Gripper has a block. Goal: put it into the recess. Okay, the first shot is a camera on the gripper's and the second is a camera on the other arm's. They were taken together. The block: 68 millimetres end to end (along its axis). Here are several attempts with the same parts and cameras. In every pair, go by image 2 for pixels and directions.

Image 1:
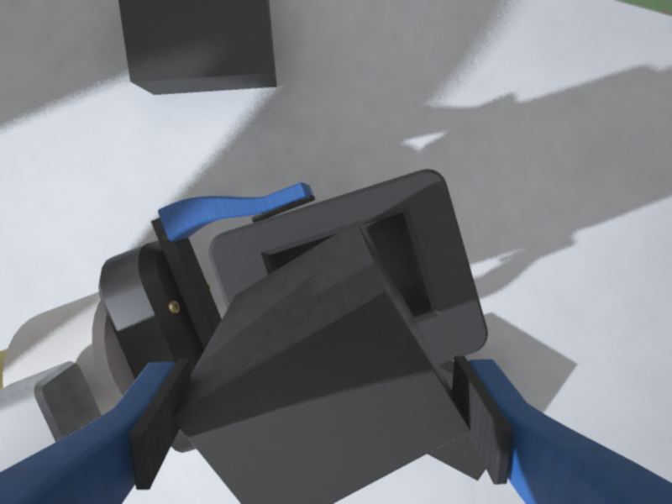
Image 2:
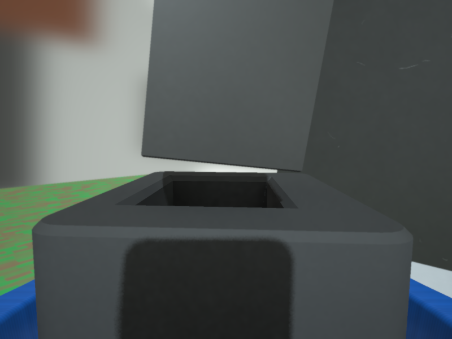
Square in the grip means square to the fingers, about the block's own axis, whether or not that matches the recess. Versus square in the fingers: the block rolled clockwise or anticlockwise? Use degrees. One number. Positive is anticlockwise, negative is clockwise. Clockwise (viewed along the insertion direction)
31.7
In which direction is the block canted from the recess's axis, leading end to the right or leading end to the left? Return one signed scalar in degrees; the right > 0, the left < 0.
-7.0
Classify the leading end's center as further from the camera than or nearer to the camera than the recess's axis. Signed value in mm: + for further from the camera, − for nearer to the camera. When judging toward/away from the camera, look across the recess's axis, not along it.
-11.8
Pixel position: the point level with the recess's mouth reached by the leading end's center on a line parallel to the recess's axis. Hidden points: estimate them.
(209, 193)
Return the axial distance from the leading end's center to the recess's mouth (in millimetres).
12.9

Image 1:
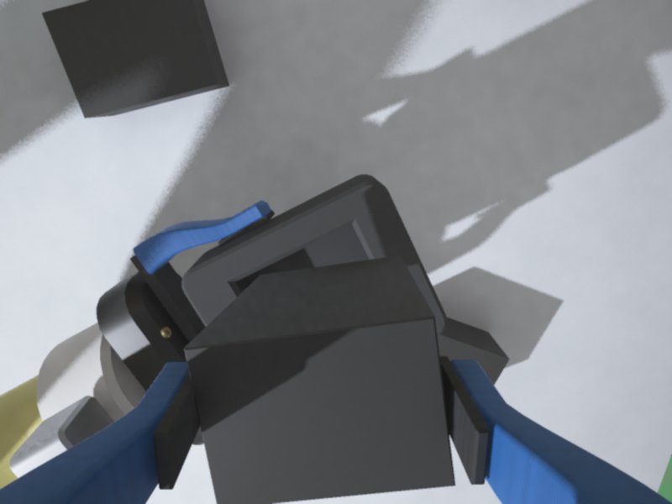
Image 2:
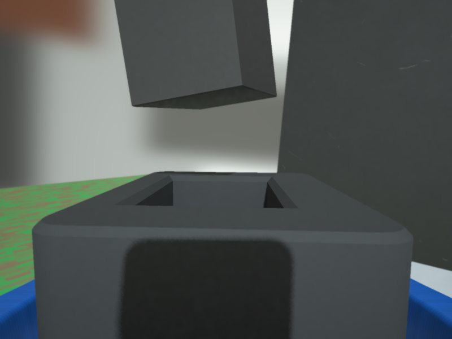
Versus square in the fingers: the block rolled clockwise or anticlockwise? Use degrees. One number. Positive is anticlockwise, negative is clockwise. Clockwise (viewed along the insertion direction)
8.7
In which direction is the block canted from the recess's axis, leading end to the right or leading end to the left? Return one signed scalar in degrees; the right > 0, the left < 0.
7.9
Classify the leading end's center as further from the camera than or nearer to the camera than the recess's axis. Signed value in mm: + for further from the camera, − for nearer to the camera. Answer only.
8.9
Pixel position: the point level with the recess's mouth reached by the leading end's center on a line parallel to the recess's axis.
(215, 182)
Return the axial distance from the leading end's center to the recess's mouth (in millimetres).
28.6

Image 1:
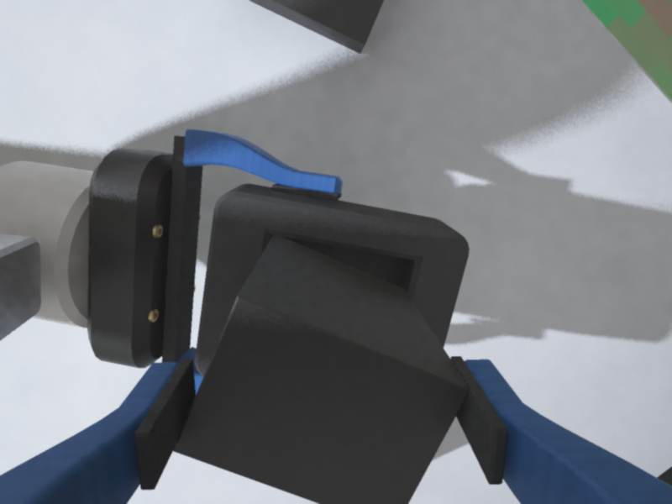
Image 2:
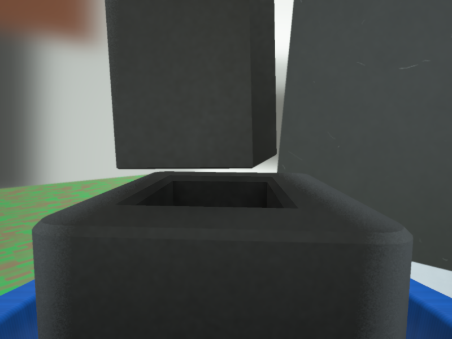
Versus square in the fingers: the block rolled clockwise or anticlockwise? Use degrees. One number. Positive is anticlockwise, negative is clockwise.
-23.8
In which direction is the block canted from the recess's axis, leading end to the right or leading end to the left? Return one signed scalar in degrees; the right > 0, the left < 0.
2.4
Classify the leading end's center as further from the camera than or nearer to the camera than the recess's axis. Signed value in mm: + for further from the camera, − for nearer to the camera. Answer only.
-5.0
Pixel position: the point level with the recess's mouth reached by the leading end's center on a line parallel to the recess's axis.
(212, 189)
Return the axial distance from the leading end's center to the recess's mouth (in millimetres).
8.9

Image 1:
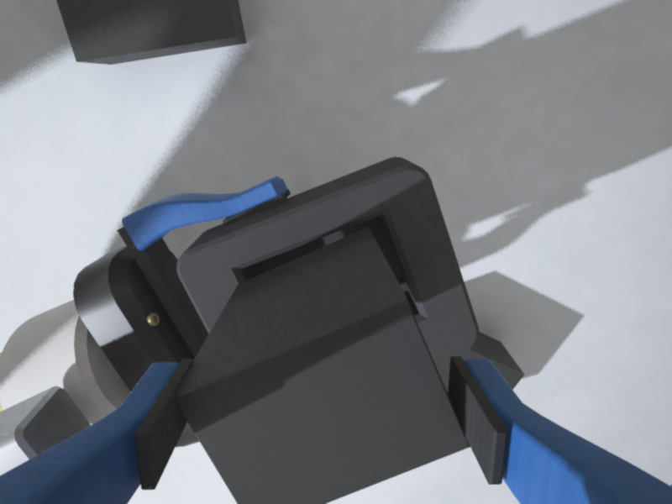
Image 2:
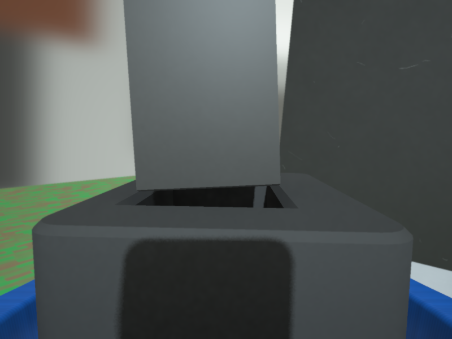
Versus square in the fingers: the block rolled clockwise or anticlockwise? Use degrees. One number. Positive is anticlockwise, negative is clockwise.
24.2
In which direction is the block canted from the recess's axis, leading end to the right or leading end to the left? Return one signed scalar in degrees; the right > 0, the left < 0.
2.9
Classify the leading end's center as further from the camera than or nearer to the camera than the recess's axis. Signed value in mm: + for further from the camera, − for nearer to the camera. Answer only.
-2.8
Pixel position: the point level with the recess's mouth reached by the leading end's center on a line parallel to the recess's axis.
(212, 188)
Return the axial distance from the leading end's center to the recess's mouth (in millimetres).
3.6

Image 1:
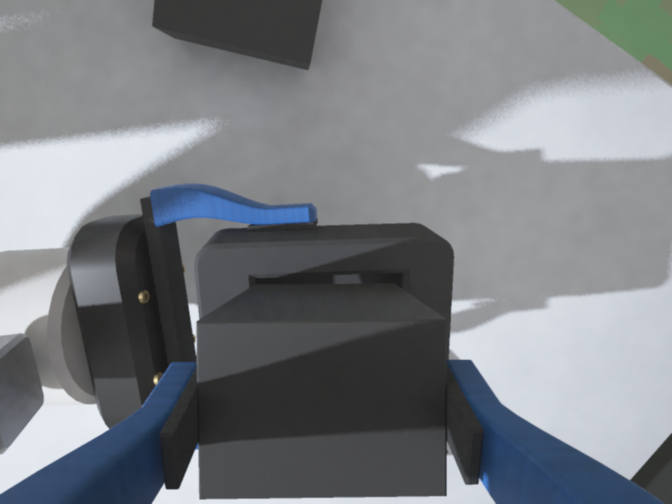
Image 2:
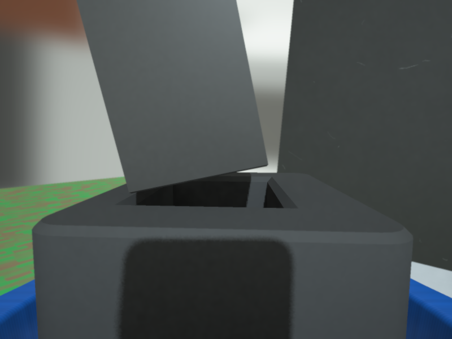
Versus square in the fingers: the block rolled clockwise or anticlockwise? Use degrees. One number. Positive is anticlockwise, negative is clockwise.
0.3
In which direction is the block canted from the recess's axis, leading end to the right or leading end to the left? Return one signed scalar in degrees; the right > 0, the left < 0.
12.8
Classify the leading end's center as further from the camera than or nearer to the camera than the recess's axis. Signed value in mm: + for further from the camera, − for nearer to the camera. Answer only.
-2.6
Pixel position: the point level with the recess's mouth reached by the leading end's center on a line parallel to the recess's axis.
(208, 188)
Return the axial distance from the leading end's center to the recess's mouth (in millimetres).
7.5

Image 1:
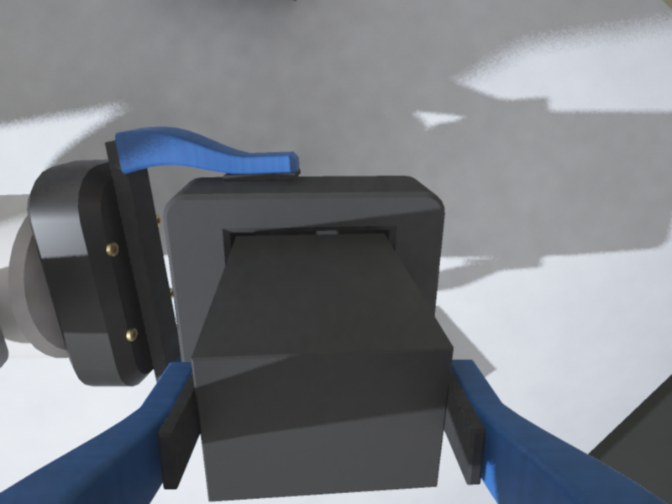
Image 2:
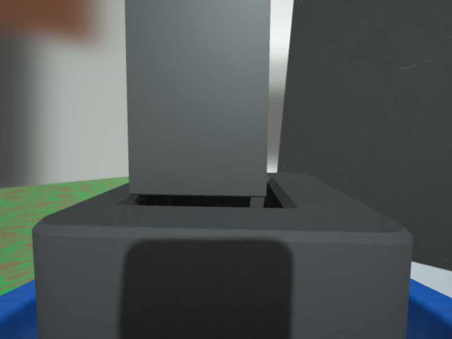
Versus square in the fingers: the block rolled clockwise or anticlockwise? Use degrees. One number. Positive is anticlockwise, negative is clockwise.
-0.2
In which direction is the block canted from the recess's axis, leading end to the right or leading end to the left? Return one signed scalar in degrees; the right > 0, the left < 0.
0.0
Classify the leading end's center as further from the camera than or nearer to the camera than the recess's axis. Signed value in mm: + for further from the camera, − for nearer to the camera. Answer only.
0.2
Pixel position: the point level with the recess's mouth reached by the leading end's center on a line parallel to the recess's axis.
(207, 186)
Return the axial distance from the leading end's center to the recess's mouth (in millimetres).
1.4
